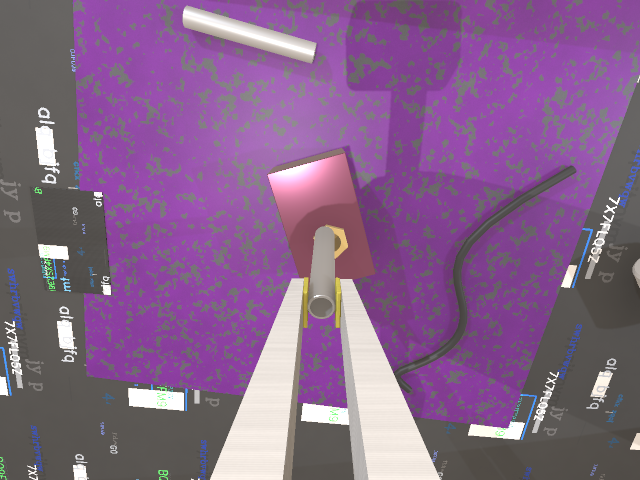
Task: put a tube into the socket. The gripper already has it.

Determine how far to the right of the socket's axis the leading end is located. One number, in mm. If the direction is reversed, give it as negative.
-4
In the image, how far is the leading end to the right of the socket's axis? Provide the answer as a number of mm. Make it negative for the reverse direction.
-4
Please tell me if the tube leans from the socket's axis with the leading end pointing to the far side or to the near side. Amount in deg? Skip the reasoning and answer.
near side, 5.2°
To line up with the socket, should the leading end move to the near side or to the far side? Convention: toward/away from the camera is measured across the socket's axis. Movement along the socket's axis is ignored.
far side
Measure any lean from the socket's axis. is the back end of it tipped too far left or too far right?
left
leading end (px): (324, 235)
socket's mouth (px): (331, 242)
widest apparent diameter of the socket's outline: 20 px
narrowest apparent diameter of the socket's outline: 19 px
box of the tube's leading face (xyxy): [315, 226, 334, 244]
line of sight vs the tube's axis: 22.2°
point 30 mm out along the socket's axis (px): (332, 258)
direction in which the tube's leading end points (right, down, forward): [0.03, -0.39, 0.92]
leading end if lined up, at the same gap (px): (331, 243)
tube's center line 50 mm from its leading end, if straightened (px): (325, 262)
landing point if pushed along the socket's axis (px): (324, 234)
